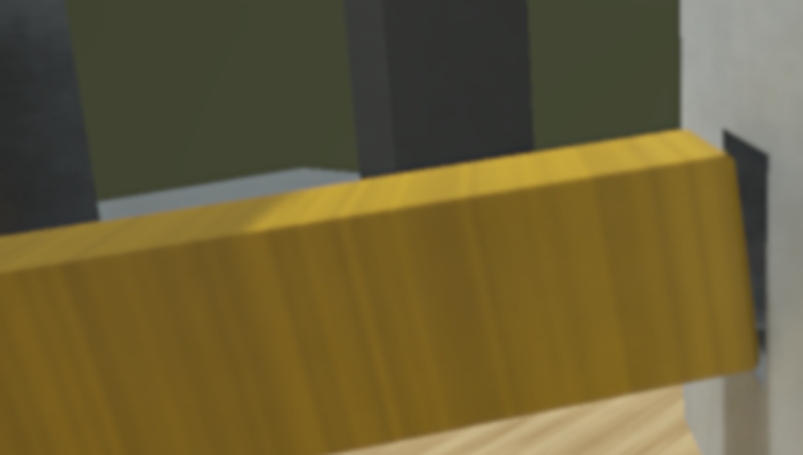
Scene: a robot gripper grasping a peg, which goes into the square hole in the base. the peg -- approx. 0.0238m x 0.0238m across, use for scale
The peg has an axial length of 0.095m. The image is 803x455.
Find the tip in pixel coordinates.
(727, 241)

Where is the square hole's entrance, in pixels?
(742, 250)

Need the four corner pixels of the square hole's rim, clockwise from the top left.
(721, 127), (769, 154), (765, 390), (721, 326)

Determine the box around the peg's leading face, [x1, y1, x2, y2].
[696, 135, 760, 359]

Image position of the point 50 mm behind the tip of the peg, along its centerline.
(275, 322)

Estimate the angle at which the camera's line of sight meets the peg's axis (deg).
80.6°

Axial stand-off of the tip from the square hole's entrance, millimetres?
1.8 mm

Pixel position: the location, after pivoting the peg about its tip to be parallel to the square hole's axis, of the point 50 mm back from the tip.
(262, 255)

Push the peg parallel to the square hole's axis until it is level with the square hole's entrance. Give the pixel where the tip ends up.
(742, 241)

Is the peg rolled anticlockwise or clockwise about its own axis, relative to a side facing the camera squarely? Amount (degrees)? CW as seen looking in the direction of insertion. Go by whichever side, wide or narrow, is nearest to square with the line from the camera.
Clockwise, 13.4°

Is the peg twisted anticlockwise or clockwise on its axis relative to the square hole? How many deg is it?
0.0°

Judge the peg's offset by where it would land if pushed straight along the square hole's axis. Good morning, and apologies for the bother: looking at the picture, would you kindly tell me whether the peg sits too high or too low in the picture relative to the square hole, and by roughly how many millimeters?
Too high, by 1.1 mm

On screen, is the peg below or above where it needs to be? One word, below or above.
above

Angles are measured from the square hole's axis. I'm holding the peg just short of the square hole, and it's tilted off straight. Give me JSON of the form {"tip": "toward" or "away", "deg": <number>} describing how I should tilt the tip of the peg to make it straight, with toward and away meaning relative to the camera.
{"tip": "away", "deg": 1.5}

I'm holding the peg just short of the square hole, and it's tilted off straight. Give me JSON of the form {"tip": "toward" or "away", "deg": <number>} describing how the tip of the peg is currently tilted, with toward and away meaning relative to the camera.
{"tip": "toward", "deg": 1.5}

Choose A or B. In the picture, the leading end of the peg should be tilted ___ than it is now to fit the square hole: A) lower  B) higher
A

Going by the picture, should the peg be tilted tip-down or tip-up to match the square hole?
tip-down

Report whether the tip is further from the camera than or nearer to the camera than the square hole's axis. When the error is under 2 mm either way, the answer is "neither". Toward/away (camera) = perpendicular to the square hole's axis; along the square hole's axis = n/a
neither
